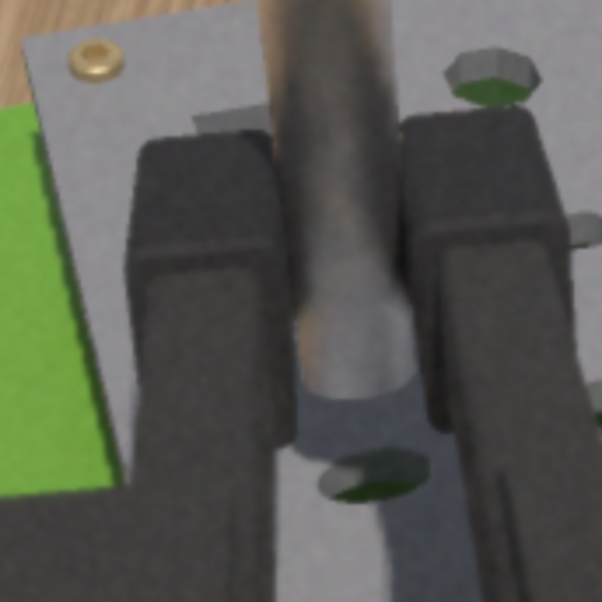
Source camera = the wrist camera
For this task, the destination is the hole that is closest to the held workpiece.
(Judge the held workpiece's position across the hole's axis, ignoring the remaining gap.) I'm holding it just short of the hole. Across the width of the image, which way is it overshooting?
To the left.

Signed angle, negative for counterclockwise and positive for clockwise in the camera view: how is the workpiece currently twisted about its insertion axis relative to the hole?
11°

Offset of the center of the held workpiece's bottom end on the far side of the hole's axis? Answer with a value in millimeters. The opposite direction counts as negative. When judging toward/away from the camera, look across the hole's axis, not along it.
-2

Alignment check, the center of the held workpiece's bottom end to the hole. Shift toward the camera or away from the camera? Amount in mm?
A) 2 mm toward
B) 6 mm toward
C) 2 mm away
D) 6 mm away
C

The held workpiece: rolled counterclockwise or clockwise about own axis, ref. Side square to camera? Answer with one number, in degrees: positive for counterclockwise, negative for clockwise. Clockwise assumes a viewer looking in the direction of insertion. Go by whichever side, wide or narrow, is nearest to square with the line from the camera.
0

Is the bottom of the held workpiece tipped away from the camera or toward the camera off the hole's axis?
away

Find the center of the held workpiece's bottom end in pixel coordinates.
x=357, y=375

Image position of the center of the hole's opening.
x=374, y=474

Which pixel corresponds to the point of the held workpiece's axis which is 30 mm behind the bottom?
x=328, y=43

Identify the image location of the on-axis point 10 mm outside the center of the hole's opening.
x=373, y=370

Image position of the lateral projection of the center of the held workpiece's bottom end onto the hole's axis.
x=373, y=349

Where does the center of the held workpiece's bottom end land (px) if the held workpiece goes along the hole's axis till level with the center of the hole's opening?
x=360, y=500

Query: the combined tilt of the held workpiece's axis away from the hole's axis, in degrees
8°
